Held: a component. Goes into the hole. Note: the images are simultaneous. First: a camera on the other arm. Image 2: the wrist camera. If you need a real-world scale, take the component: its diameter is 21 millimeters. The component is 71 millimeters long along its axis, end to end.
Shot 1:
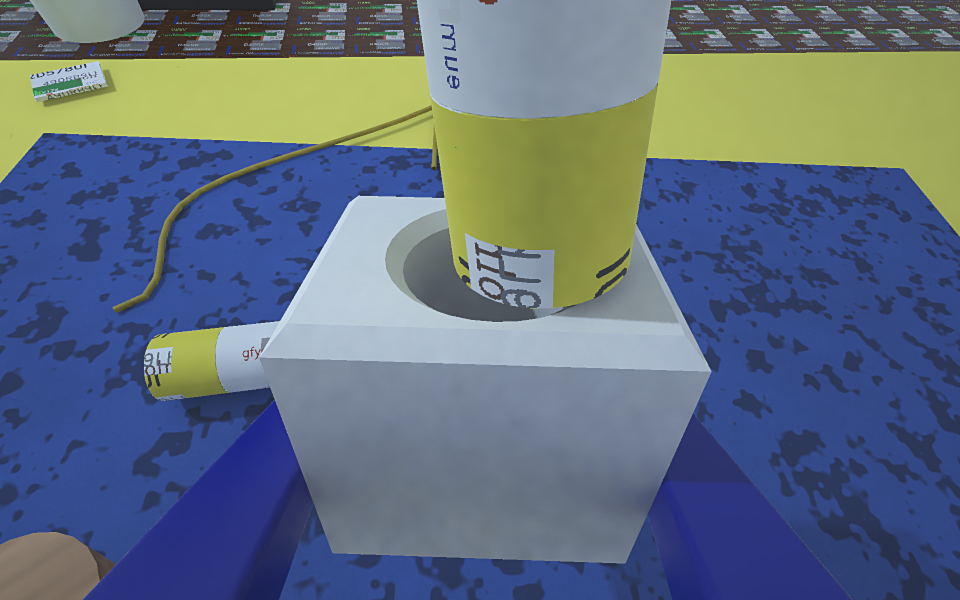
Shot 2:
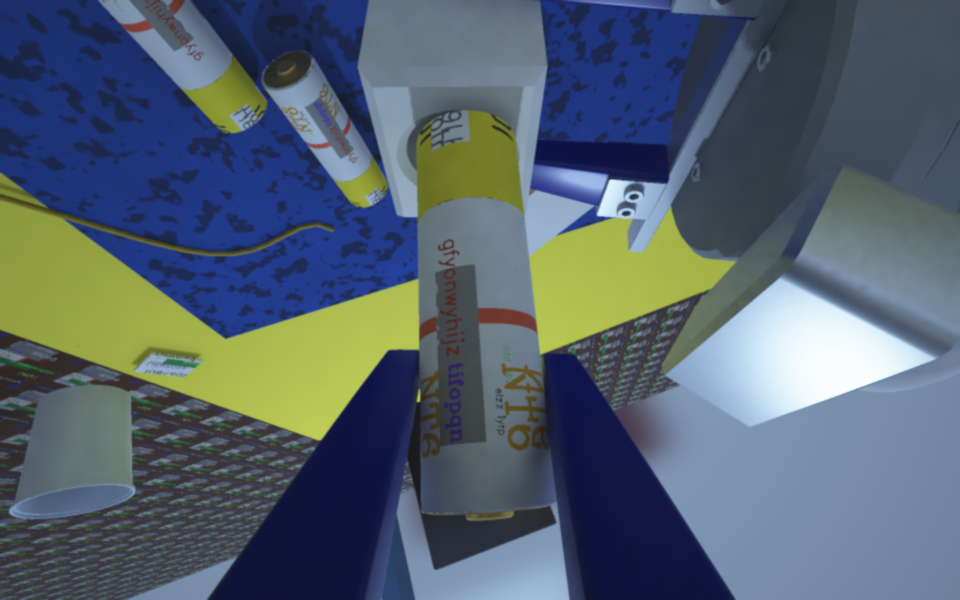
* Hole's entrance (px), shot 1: (494, 251)
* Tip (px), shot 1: (539, 253)
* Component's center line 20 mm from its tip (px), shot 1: (540, 78)
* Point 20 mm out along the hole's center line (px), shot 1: (501, 81)
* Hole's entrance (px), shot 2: (458, 159)
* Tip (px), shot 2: (466, 145)
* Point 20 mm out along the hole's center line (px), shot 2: (457, 234)
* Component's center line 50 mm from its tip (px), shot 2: (481, 380)
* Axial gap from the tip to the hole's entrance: 1.2 mm
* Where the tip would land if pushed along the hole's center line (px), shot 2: (466, 141)
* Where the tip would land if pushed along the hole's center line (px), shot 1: (539, 261)
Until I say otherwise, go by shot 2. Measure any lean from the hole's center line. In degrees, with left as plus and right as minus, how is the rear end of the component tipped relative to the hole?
-3°
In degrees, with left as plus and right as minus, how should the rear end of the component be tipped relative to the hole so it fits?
+3°
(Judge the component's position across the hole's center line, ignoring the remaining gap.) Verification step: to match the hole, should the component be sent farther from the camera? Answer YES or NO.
YES
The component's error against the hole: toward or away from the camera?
Toward
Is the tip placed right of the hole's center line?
Yes
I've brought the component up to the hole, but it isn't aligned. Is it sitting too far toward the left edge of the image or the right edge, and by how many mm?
The right edge, 1.7 mm
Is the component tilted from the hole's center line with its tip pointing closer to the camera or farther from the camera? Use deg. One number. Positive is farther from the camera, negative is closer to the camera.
-5
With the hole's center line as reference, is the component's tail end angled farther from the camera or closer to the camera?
Farther
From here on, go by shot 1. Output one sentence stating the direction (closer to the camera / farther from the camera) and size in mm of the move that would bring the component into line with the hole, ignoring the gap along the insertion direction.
Move it 1.5 mm farther from the camera.
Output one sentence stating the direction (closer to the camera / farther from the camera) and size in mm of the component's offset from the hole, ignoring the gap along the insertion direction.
The component is 1.5 mm closer to the camera.
